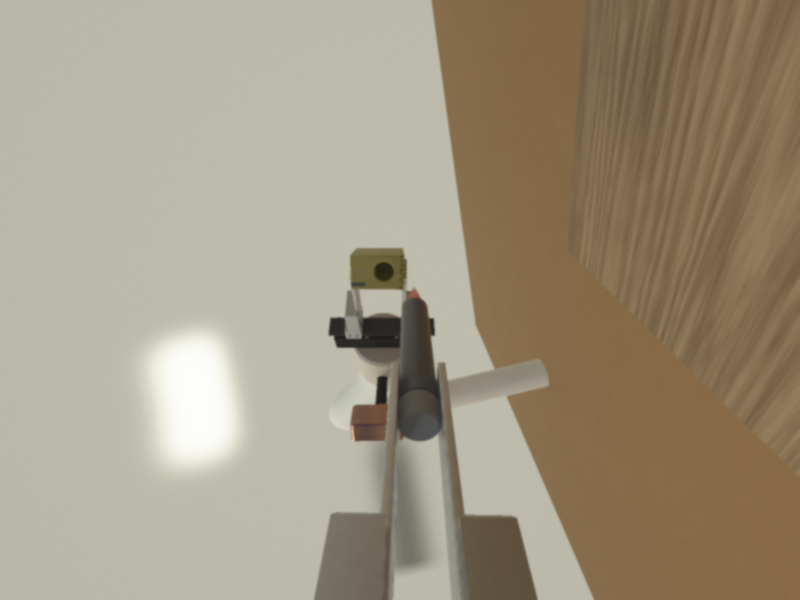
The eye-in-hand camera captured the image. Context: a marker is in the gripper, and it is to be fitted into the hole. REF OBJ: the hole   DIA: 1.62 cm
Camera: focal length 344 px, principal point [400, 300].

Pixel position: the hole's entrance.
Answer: [384, 271]

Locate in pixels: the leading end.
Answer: [413, 287]

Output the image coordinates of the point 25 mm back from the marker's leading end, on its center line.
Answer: [414, 305]

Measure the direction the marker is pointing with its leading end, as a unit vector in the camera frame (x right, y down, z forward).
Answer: [0.02, -0.44, 0.90]

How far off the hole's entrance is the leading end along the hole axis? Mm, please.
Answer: Hard to tell when looking along the axis: roughly 39 to 69 mm. A look from the side would settle it.

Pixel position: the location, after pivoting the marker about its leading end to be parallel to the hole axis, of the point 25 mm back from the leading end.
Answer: [416, 297]

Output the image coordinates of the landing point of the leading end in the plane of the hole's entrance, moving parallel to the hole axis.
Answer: [409, 270]

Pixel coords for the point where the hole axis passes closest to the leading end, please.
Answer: [381, 289]

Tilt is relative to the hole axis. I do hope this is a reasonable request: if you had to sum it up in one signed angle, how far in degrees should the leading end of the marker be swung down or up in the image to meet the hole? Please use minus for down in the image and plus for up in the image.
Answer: -10.6°

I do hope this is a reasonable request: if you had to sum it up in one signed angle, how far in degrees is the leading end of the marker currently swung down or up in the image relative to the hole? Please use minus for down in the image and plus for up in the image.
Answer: +10.6°

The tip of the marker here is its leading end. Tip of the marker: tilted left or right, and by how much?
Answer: Right by 1.9°

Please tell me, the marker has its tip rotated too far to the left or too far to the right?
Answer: Too far to the right.

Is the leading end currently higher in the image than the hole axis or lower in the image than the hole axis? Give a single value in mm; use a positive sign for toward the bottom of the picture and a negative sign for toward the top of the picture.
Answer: -1

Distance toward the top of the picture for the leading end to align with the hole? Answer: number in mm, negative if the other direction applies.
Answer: -1
